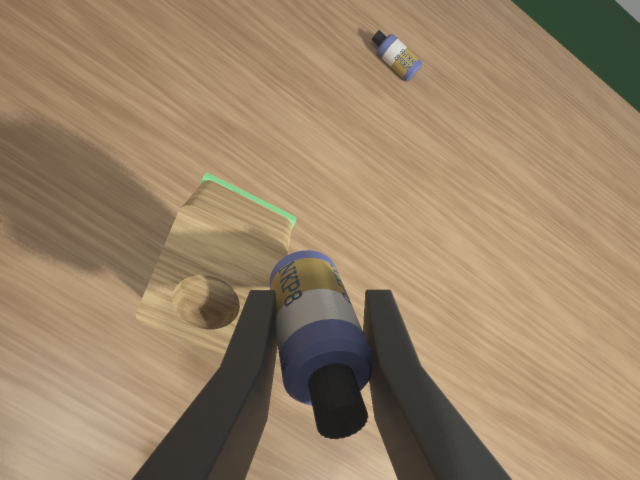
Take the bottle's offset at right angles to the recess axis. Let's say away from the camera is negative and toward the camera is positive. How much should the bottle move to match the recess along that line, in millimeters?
-30.6 mm
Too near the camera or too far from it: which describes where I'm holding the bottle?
Too near the camera.
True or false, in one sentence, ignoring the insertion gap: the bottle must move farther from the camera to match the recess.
True, it must move farther from the camera.
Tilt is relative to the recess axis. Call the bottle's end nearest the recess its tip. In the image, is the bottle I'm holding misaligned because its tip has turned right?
No
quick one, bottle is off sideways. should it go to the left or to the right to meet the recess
to the left
